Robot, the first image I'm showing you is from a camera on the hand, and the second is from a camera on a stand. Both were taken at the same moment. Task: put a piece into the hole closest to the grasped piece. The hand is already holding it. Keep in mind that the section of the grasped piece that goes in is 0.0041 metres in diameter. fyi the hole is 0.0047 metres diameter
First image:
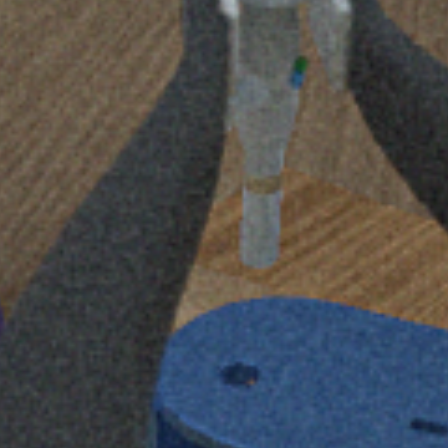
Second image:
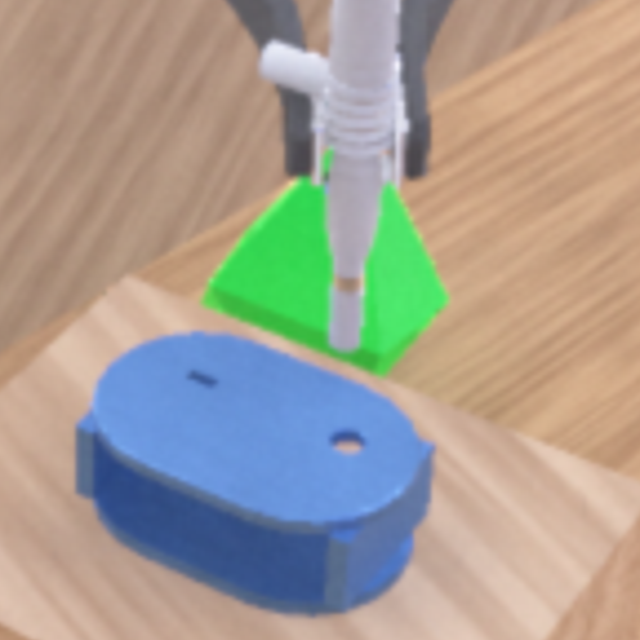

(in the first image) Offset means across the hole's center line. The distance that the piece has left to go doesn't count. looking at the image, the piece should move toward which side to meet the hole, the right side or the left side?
the left side
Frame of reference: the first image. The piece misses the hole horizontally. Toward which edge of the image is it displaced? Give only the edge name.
right
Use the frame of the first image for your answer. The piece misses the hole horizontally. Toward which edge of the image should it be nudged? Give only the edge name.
left
